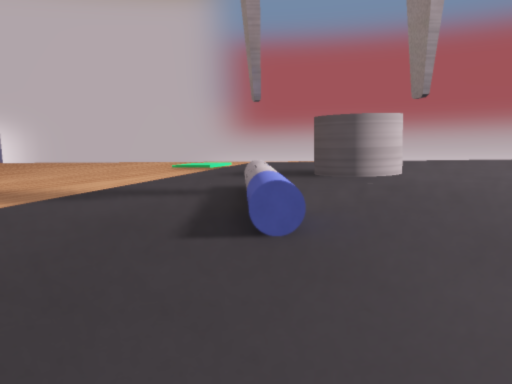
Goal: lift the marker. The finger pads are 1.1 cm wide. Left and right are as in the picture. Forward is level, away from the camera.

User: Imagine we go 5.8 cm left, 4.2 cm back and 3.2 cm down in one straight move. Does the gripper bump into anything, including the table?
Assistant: No
